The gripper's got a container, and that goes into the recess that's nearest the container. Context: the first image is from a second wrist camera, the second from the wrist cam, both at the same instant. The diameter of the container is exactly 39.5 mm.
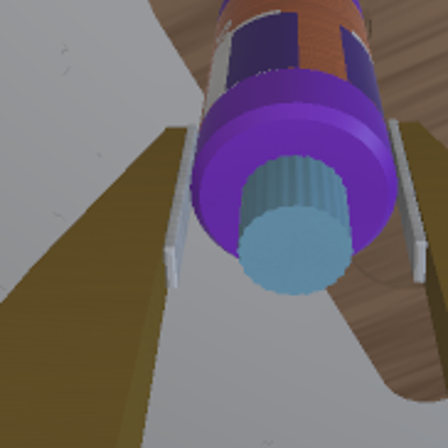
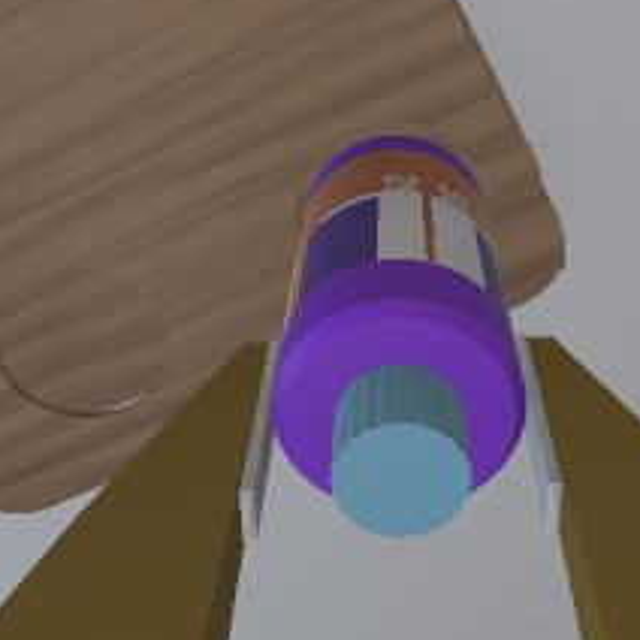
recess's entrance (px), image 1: (296, 28)
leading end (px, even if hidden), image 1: (290, 22)
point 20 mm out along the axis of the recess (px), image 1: (297, 69)
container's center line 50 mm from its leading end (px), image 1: (293, 147)
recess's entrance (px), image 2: (388, 204)
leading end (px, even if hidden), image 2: (395, 212)
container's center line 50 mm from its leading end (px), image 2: (398, 358)
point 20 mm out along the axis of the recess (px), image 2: (388, 253)
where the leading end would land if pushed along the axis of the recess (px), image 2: (395, 212)
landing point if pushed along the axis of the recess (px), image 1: (290, 22)
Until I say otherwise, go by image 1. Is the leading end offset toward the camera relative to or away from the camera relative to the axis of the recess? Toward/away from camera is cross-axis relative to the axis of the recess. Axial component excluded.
toward
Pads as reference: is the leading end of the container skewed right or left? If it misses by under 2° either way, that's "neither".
neither
